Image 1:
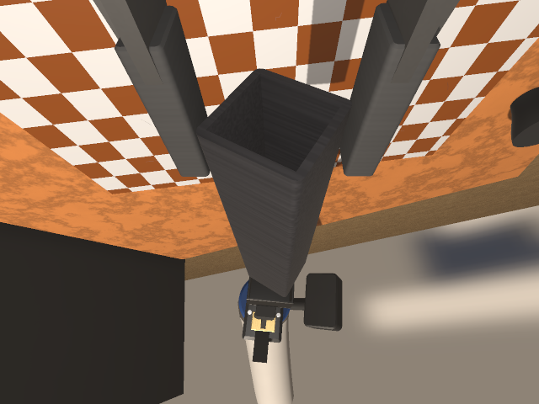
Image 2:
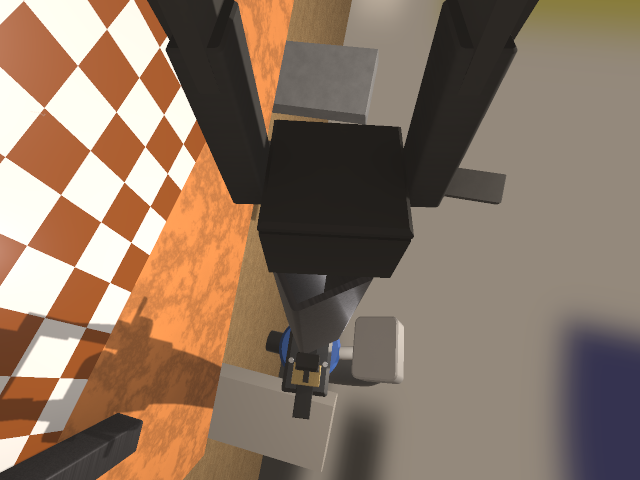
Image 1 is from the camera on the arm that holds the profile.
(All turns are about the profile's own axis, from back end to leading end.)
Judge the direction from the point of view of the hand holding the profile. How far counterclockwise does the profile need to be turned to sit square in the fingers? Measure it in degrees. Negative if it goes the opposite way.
31
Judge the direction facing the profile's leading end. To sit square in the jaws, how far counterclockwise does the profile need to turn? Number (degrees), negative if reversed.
-31
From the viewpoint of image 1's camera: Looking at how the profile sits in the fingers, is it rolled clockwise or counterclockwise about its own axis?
Clockwise
